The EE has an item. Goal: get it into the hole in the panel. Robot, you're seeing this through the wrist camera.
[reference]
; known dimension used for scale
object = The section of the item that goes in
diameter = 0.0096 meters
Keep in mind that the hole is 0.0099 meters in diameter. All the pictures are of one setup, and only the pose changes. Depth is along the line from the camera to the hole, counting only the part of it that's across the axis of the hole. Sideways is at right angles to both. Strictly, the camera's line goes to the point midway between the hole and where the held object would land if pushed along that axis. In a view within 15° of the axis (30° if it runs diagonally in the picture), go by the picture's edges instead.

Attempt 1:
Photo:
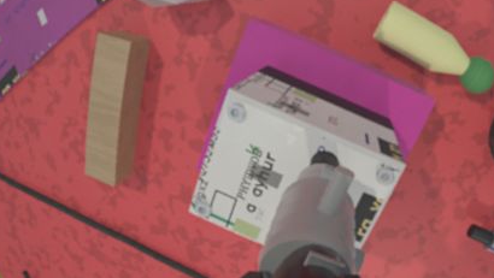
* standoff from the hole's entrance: 1.7 mm

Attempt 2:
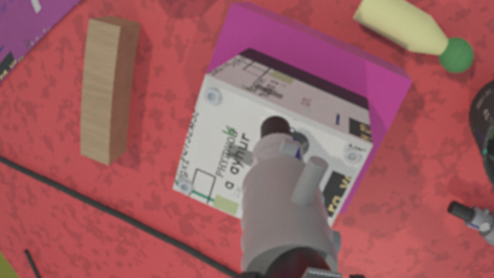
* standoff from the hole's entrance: 13.0 mm

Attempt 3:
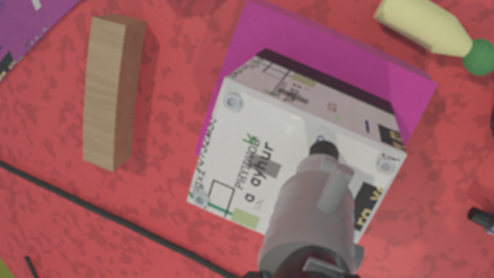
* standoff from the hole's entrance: 0.2 mm

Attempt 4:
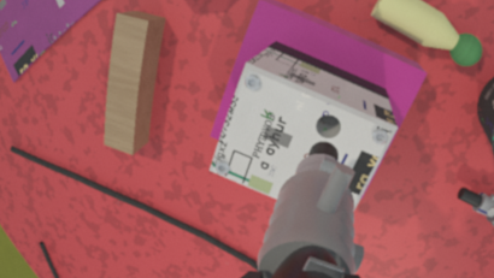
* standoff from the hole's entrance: 27.1 mm

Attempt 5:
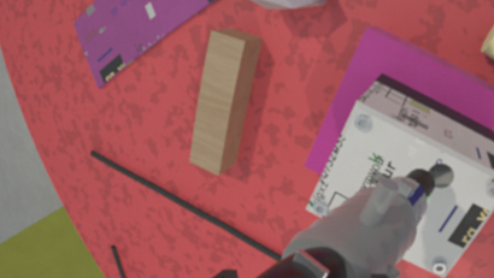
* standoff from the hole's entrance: 17.4 mm
